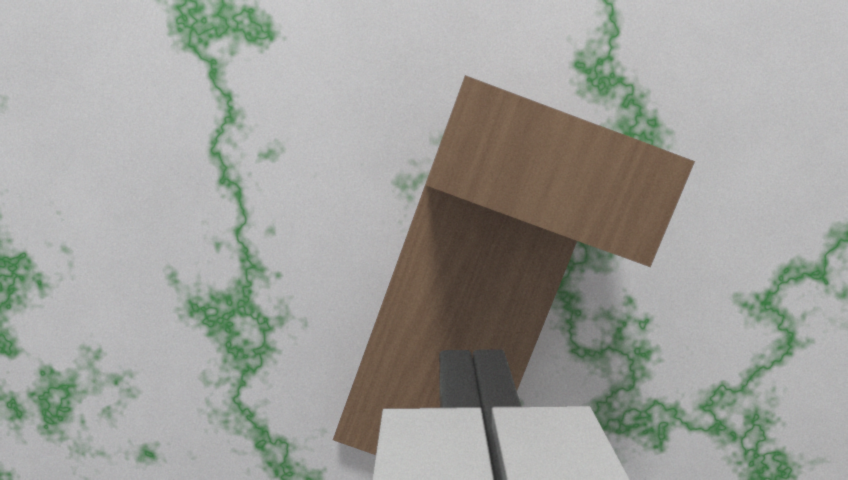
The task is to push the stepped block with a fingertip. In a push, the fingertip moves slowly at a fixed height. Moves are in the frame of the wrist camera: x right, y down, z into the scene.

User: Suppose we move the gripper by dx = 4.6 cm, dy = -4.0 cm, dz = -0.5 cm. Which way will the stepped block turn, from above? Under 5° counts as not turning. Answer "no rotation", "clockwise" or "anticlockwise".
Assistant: anticlockwise

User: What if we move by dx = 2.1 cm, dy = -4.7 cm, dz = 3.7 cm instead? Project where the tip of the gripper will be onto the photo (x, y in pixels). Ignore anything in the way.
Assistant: [527, 206]

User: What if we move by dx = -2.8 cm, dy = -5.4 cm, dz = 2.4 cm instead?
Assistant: [371, 180]

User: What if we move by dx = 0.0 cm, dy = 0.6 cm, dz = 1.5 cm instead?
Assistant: [466, 392]

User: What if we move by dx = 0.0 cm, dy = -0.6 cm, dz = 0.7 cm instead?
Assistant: [469, 354]

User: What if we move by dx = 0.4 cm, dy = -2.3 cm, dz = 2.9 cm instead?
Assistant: [474, 284]
